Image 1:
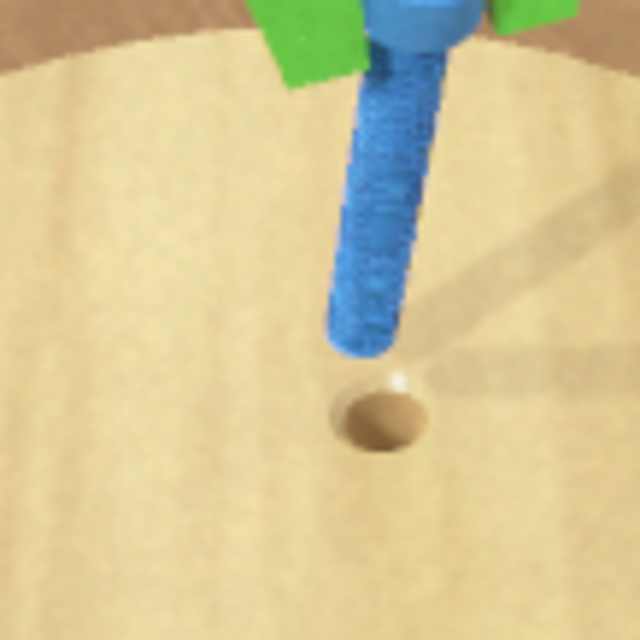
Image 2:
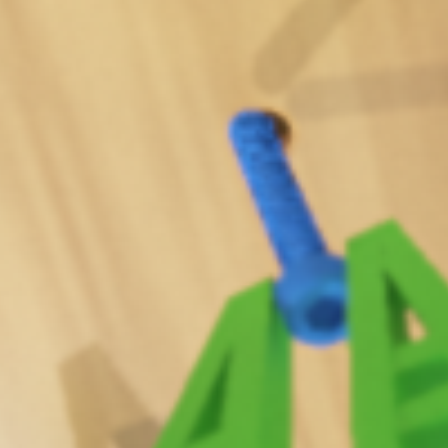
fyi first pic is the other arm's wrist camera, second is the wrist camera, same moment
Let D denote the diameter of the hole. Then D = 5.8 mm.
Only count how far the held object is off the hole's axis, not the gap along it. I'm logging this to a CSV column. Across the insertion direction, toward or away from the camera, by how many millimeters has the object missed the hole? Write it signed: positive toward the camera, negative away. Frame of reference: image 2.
2.6

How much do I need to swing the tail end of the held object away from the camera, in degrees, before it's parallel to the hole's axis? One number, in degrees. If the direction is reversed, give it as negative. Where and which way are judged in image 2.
-6

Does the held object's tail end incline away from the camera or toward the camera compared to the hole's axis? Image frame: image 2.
away

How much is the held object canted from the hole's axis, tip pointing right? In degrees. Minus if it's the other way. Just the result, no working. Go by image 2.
-14

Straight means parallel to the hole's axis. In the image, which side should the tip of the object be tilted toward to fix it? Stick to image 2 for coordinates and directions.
Right

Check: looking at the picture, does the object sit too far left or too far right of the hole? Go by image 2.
Too far left
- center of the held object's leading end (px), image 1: (360, 331)
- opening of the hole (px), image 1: (384, 412)
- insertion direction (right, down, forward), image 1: [0.07, 0.70, 0.71]
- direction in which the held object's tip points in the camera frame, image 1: [-0.13, 0.57, 0.81]
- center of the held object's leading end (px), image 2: (249, 128)
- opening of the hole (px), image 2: (266, 137)
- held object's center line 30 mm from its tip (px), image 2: (312, 276)
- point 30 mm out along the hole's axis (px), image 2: (257, 250)
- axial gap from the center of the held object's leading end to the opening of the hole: 4.7 mm
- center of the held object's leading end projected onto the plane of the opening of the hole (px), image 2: (250, 113)
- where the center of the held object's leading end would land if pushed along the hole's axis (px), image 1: (367, 380)

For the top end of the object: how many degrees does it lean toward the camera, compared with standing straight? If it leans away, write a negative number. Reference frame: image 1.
+11°

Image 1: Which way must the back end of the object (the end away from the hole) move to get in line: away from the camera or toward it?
Away from the camera
